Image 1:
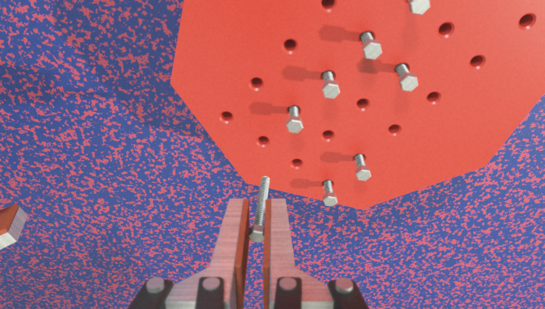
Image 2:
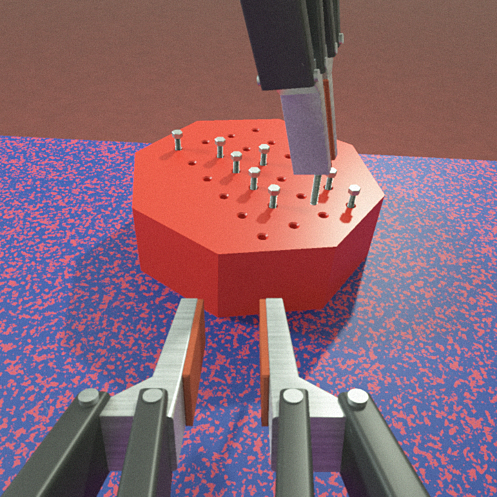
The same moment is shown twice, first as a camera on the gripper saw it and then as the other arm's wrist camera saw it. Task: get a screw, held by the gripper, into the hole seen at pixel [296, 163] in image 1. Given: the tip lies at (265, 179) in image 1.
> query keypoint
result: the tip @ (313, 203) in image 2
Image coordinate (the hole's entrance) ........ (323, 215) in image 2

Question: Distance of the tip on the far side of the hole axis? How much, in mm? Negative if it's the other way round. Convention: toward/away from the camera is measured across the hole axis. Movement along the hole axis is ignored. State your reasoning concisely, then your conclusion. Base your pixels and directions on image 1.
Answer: Image 1: tip at (265, 179), hole at (296, 163)
Image 2: tip at (313, 203), hole at (323, 215)
Let g be the gap along the axis, d the offset away from image 1's camera, and s the offset to the right in image 1
s ≈ -14.5 mm
In image 1 it looks 5.9 mm out along the axis: 0.63 g + 0.77 d + 0.04 s = 5.9
In image 2 it looks 5.1 mm out along the axis: 0.81 g - 0.05 d + 0.58 s = 5.1
Solving: g = 16.4 mm, d = -5.0 mm
So: -5.0
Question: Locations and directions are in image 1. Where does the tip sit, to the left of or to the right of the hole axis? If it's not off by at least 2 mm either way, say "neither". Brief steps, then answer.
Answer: Tip at (265, 179), hole at (296, 163)
Gap along the axis ≈ 16.3 mm
Pushed straight in, it lands at (266, 156)
Its miss has a component of 30.4 px left
Scale that way ≈ 2.09 px/mm
Offset = 30.4 / 2.09 = 14.5 mm
So: Left
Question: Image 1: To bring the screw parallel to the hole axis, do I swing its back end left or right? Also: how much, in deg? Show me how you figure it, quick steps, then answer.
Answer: Tip at (265, 179)
30 mm back along its center line: (257, 230)
If it were straight, that would be at (264, 230)
The difference has a component of 6.3 px left
At about 2.59 px/mm, that's 6.3 / 2.59 = 2.4 mm
Its back end leans asin(2.4 / 30) = 5° that way, so its tip points right
So: Right, 5 degrees
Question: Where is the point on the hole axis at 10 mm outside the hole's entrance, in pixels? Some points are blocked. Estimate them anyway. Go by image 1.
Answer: (297, 177)
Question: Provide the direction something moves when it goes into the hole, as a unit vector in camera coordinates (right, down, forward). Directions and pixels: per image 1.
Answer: [0.00, -0.62, 0.79]
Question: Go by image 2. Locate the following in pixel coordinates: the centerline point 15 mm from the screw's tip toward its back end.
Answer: (317, 180)
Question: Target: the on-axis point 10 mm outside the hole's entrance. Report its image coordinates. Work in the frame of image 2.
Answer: (325, 200)
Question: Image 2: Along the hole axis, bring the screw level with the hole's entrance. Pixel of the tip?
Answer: (309, 227)
